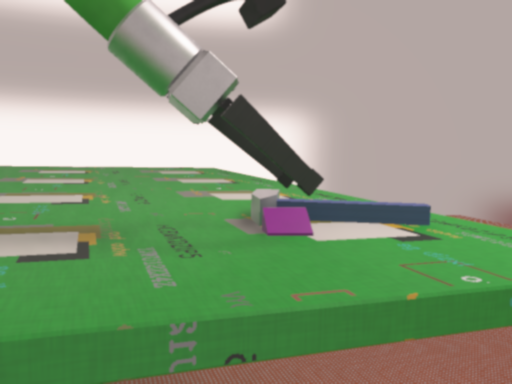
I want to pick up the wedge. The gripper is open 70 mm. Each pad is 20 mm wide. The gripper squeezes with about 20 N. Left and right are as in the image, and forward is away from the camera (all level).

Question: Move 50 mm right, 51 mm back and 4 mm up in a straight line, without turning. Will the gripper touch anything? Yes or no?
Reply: No
